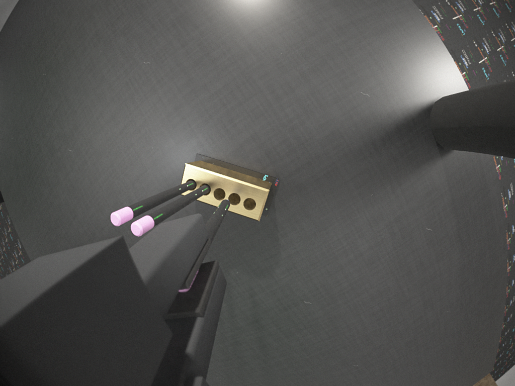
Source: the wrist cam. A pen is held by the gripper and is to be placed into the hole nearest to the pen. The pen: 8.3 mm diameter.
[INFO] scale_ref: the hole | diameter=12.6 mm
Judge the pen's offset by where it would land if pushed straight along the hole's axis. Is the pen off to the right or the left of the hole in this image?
The left

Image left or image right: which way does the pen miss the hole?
Image left

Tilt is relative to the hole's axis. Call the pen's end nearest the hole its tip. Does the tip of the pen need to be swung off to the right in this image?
Yes.

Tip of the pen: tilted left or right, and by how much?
Left by 6.6°

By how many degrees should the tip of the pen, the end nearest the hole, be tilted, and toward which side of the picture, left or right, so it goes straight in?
6.6° to the right
